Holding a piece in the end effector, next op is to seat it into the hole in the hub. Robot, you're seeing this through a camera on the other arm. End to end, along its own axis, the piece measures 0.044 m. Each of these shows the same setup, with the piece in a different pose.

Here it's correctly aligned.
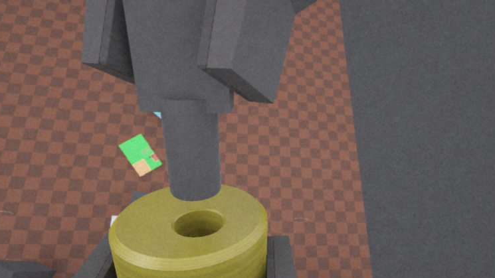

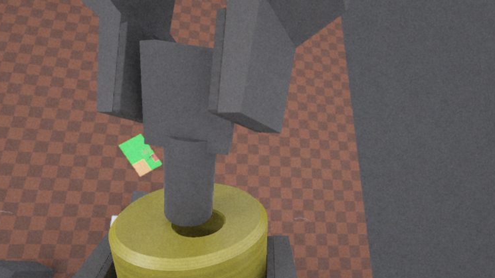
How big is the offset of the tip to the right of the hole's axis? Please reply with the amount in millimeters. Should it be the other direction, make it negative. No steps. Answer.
-2.6
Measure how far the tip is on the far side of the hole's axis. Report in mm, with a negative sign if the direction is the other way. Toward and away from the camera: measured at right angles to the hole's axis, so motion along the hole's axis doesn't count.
3.6
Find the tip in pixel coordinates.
(188, 213)
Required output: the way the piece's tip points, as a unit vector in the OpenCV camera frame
[-0.14, 0.89, 0.43]

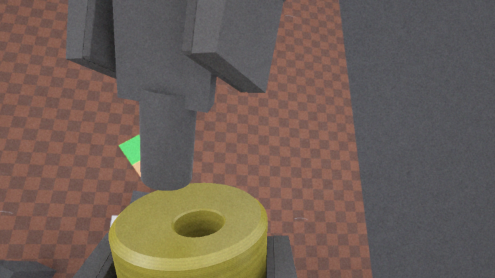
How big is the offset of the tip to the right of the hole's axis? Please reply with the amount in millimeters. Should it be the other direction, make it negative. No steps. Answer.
-7.2
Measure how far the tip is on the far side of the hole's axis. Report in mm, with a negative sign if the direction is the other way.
5.0
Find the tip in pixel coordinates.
(166, 178)
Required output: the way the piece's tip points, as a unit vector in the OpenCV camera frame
[-0.17, 0.88, 0.44]

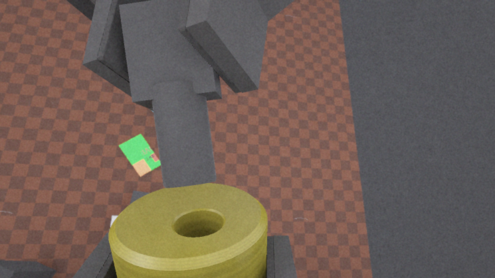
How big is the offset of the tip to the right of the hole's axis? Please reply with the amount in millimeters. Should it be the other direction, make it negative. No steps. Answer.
-1.3
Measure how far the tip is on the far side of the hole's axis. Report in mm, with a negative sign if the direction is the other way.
-1.7
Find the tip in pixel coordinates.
(190, 184)
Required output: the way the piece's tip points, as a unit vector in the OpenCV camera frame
[0.12, 0.99, 0.04]

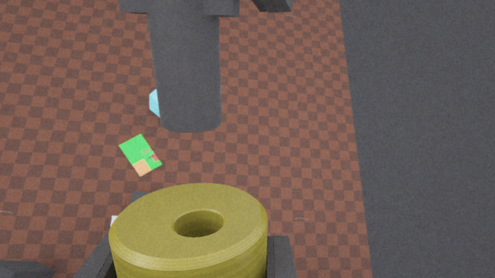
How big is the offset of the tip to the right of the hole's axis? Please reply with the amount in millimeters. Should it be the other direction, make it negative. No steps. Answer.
0.3
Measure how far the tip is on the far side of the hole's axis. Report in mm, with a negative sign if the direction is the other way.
-5.6
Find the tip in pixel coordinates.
(192, 123)
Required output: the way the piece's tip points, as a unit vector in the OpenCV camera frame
[-0.03, 0.90, 0.44]

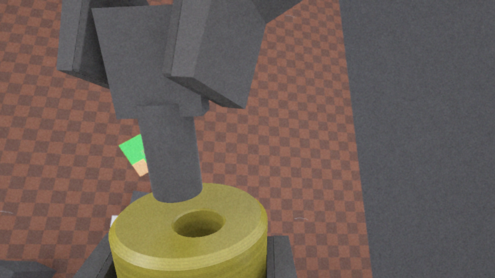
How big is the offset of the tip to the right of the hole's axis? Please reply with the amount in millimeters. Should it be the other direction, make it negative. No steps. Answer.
-4.6
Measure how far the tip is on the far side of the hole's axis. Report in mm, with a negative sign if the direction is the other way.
3.3
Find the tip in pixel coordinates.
(178, 192)
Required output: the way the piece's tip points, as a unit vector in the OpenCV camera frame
[0.04, 0.93, 0.37]

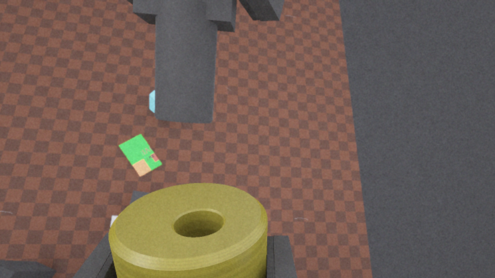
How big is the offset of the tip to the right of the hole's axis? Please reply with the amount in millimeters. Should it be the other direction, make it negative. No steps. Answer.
-1.4
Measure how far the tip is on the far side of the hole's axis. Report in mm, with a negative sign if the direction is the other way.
-0.7
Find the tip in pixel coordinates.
(184, 120)
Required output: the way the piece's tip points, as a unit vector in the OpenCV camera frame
[-0.09, 0.97, 0.22]
